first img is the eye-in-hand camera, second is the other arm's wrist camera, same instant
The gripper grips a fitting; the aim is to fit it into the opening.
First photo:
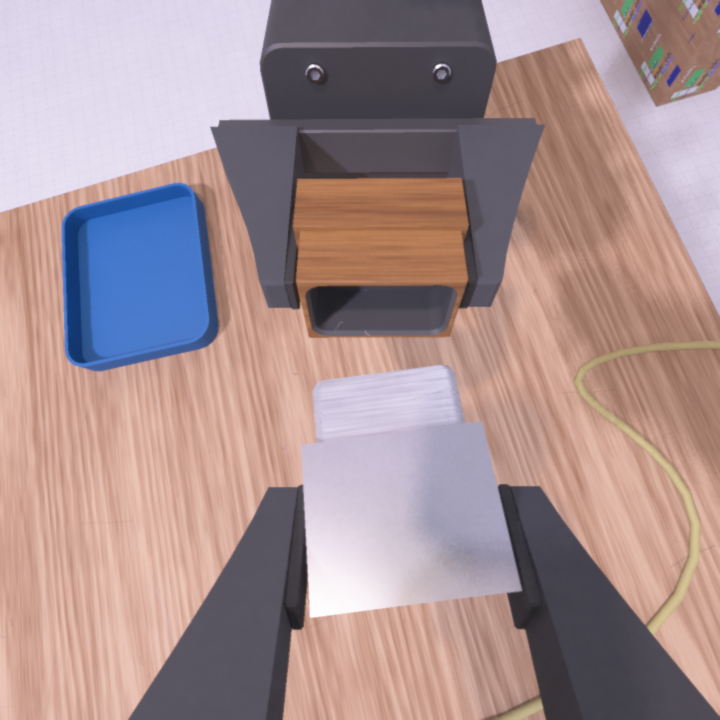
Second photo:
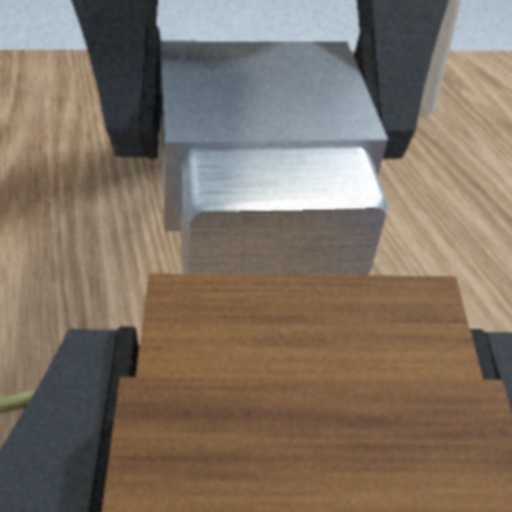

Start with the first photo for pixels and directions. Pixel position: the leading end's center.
(383, 386)
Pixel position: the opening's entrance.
(380, 312)
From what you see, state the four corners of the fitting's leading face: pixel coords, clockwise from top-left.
(313, 381), (451, 363), (443, 391), (325, 406)
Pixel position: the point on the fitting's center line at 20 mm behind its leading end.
(395, 471)
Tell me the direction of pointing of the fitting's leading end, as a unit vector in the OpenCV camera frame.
[-0.11, -0.90, 0.42]
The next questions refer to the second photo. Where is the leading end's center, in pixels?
(285, 248)
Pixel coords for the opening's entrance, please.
(296, 328)
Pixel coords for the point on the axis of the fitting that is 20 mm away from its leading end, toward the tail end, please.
(267, 164)
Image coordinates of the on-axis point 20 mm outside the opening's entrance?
(289, 217)
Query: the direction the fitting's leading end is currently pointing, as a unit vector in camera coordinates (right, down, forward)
[0.10, 0.63, -0.77]
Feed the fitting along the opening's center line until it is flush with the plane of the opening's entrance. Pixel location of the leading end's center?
(290, 348)
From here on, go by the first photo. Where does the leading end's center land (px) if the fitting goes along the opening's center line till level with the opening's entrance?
(381, 323)
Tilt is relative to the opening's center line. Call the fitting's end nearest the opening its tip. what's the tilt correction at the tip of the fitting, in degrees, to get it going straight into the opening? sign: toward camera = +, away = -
-3°
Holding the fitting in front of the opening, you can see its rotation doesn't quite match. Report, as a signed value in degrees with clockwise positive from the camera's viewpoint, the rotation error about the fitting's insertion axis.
-4 degrees
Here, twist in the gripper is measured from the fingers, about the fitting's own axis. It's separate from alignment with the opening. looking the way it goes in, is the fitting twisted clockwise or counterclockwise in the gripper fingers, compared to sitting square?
counterclockwise
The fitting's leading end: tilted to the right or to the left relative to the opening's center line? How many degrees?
6 deg left
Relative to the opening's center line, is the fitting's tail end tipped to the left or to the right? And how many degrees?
6 deg right
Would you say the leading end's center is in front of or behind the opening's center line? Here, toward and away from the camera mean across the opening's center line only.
Behind
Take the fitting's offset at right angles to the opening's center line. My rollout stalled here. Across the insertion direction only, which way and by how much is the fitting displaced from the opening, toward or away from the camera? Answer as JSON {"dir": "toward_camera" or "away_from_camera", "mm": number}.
{"dir": "away_from_camera", "mm": 4.9}
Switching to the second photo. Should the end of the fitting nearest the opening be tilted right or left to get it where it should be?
left
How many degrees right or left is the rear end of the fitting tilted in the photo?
7° left.
